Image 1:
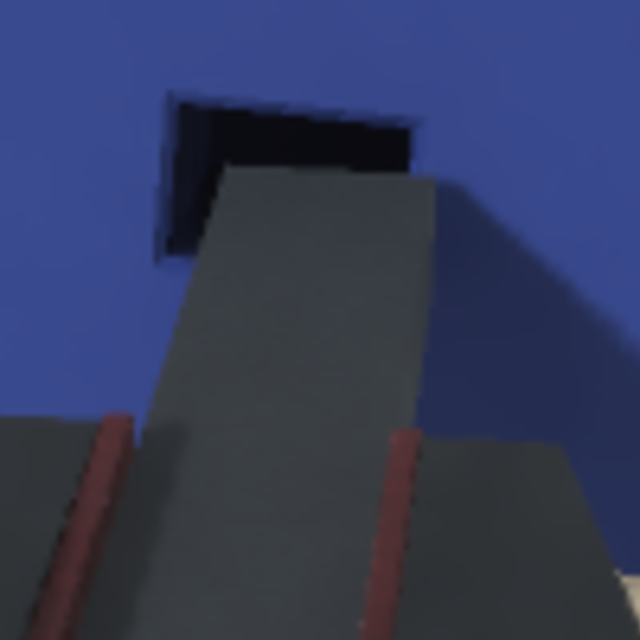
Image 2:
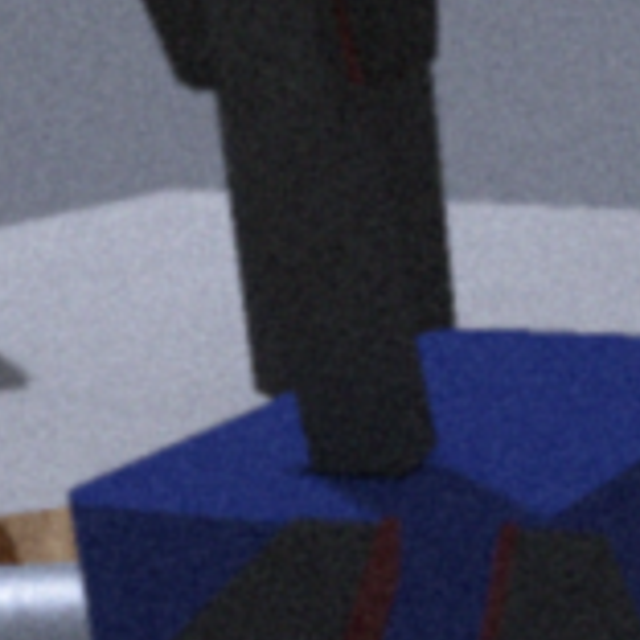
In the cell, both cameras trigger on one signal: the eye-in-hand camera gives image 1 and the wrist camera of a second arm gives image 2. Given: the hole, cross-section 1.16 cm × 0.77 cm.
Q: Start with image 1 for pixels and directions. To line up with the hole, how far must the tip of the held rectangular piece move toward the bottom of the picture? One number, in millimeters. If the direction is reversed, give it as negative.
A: -1.5
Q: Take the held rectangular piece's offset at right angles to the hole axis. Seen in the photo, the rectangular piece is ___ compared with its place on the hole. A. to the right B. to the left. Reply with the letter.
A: A
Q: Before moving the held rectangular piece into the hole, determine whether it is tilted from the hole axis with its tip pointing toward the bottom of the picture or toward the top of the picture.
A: Up
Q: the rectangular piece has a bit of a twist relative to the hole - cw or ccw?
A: ccw
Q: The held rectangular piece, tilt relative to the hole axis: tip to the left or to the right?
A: Right
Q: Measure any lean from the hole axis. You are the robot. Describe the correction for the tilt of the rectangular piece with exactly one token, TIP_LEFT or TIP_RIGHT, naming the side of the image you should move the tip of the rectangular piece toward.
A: TIP_LEFT
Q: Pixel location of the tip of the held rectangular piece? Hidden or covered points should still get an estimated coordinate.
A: (330, 227)
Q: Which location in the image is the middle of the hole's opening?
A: (289, 194)
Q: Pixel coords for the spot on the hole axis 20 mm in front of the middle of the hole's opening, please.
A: (262, 279)
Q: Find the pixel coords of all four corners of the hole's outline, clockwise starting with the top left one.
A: (177, 104), (414, 130), (399, 283), (165, 258)
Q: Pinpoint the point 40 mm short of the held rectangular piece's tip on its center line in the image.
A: (250, 585)
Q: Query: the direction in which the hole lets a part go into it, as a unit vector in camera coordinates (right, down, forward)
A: [-0.04, -0.31, 0.95]
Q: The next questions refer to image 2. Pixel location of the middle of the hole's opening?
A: (364, 464)
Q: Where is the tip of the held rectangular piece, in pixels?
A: (376, 462)
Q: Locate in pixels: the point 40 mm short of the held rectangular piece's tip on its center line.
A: (280, 28)
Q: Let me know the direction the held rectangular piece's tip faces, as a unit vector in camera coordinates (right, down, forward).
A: [0.13, 0.87, 0.48]
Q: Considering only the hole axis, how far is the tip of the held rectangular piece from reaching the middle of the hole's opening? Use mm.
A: 0.7 mm
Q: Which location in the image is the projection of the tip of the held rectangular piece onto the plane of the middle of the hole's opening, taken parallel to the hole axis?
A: (377, 469)
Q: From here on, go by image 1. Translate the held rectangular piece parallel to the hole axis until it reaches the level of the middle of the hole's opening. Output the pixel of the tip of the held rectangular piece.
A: (331, 224)
